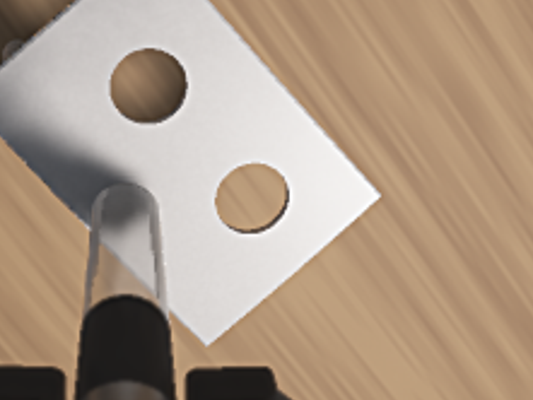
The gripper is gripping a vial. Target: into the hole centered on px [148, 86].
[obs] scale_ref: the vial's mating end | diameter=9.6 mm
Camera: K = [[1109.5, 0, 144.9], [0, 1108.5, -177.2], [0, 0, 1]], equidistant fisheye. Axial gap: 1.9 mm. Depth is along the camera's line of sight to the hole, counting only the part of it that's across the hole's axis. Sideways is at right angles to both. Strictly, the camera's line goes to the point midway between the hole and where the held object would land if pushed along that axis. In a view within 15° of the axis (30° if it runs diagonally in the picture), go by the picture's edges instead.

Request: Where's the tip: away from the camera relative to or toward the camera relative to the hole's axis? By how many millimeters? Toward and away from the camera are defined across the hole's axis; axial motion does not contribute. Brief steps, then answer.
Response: Tip at (125, 212), hole at (148, 86)
Gap along the axis ≈ 1.9 mm
Pushed straight in, it lands at (124, 208)
Its miss has a component of 103.7 px away from the camera
Scale that way ≈ 6.72 px/mm
Offset = 103.7 / 6.72 = 15.4 mm
Final answer: Away, 15.4 mm
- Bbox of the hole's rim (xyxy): [109, 48, 187, 124]
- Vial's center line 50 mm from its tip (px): (125, 377)
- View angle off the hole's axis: 14°
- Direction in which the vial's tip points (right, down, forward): [-0.02, 0.01, 1.00]
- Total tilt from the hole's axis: 6°
